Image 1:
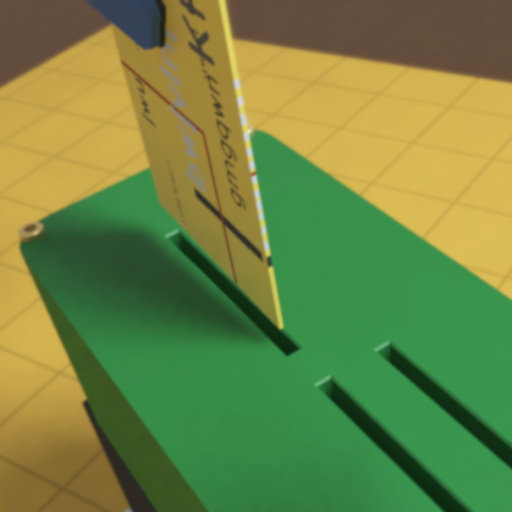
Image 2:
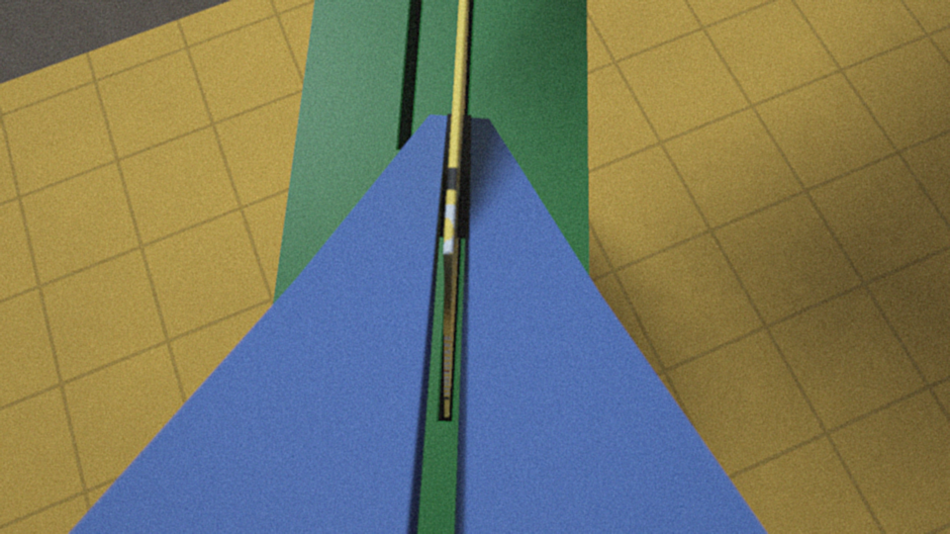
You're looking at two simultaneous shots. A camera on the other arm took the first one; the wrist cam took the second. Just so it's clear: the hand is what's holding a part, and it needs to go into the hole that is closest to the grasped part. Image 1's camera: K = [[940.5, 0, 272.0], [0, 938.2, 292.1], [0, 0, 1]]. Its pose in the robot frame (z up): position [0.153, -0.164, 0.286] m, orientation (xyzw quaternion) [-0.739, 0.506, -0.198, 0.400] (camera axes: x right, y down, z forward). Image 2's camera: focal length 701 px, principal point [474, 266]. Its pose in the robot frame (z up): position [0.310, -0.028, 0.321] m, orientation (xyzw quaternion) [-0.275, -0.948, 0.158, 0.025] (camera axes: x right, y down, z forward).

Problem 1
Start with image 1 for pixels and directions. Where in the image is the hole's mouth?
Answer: [227, 286]

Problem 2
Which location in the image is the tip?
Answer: [216, 260]

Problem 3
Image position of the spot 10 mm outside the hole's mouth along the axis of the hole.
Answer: [217, 251]

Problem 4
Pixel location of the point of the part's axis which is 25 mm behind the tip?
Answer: [195, 169]

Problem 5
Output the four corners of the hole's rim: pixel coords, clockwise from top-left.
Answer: [166, 236], [177, 230], [299, 347], [286, 355]

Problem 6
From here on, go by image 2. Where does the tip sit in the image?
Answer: [453, 298]

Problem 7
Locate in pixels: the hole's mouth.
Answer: [451, 300]

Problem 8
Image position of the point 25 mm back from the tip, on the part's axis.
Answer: [454, 253]

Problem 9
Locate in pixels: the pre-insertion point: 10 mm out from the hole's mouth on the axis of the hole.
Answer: [452, 289]

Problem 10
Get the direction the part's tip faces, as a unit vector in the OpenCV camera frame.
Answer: [-0.04, 0.39, 0.92]

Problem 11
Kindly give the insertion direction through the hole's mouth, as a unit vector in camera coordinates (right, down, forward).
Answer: [-0.05, 0.31, 0.95]

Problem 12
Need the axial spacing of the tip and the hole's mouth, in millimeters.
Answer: 7

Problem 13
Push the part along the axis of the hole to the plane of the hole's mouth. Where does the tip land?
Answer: [452, 305]

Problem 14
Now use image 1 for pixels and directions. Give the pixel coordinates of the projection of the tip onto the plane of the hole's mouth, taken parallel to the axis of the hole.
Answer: [223, 284]

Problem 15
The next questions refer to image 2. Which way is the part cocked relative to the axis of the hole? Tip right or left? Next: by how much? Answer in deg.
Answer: 1° right

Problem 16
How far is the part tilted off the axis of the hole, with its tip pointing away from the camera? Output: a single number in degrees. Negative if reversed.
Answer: -5

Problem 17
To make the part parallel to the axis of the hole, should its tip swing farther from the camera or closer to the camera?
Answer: Farther

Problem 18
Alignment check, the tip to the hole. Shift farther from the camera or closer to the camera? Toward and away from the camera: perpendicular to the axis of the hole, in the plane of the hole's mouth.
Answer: Farther

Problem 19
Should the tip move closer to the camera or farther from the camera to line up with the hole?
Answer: Farther
